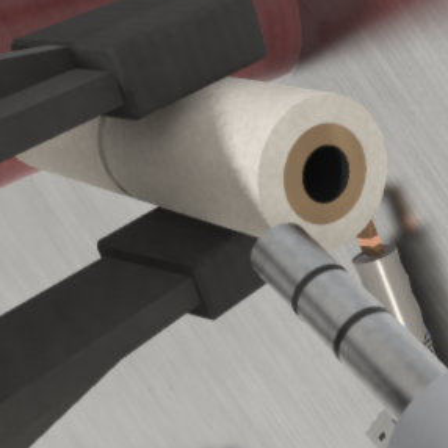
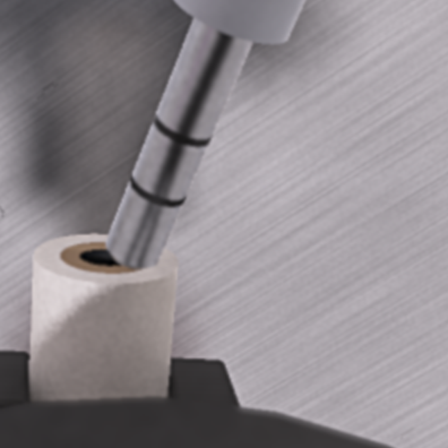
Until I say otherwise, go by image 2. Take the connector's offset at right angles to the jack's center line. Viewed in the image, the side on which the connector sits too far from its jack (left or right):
Right
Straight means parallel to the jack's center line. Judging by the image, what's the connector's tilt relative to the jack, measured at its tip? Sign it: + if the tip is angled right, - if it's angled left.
-16°
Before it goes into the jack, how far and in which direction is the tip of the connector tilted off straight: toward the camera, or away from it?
11° away from the camera
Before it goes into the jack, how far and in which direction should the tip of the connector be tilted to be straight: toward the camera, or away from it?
11° toward the camera
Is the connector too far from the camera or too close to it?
Too close to the camera, by 10.9 mm.
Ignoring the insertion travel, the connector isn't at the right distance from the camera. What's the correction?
Move it farther from the camera.
